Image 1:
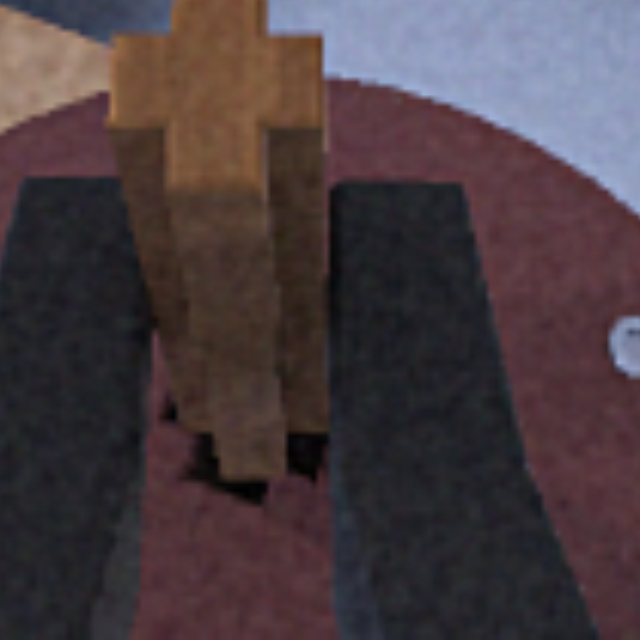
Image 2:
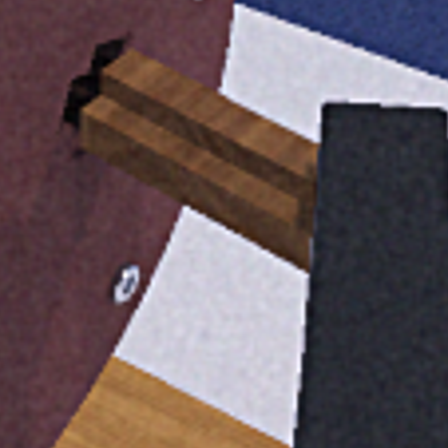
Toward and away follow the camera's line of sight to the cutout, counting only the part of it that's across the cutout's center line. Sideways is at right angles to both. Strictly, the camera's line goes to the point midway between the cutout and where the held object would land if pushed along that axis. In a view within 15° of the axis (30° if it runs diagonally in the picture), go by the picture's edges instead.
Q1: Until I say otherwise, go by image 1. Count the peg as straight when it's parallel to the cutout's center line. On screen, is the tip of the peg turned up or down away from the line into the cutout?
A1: up
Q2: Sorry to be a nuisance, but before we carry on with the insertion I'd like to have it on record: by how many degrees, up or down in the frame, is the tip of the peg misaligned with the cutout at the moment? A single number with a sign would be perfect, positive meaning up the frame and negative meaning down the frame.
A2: +3.8°
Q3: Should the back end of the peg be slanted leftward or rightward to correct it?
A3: It should be slanted rightward.
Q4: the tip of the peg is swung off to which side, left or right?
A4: right
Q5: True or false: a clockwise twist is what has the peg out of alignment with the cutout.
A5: False
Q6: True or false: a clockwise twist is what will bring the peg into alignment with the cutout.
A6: True
